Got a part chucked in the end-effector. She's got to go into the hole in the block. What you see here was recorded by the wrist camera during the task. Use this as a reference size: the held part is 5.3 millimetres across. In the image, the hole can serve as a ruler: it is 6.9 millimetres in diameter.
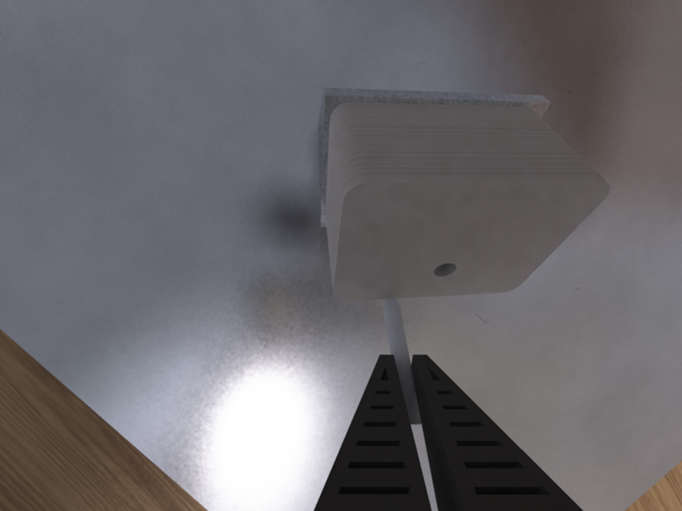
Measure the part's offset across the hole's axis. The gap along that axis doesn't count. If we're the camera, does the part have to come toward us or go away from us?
toward us
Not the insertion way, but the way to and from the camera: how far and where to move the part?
5.8 mm closer to the camera
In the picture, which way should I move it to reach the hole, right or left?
right
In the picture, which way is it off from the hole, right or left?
left
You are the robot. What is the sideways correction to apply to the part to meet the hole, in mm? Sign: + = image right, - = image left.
+18.6 mm
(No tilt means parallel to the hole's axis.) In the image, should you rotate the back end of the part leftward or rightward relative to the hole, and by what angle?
Rightward, 4°
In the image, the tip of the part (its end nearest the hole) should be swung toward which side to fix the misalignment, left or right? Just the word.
left
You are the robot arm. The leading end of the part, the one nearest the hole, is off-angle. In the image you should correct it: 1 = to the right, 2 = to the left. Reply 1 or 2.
2
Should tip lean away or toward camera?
away
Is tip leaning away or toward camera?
toward
